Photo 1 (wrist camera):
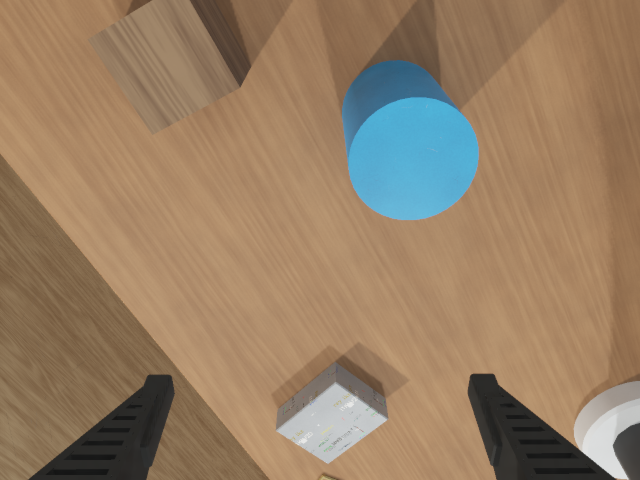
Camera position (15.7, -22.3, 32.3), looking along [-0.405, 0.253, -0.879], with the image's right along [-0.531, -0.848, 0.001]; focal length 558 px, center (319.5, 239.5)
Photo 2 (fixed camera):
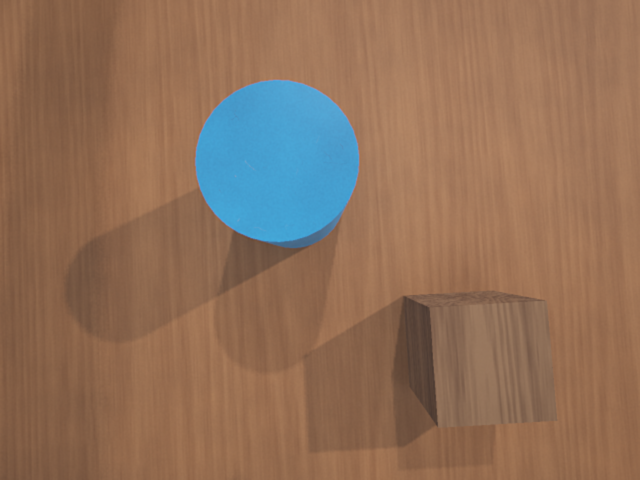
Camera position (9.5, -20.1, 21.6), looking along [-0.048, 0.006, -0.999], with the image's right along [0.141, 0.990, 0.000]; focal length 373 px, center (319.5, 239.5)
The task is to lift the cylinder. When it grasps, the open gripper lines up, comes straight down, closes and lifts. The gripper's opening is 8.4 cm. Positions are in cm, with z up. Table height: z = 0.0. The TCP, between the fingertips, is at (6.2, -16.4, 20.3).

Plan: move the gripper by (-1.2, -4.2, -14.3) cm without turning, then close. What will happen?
It's held firmly, and lifts cleanly.

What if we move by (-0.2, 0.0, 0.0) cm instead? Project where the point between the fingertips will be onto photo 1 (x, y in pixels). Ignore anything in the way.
(325, 389)

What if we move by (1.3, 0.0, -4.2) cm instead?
(301, 274)

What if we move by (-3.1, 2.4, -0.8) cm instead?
(308, 457)
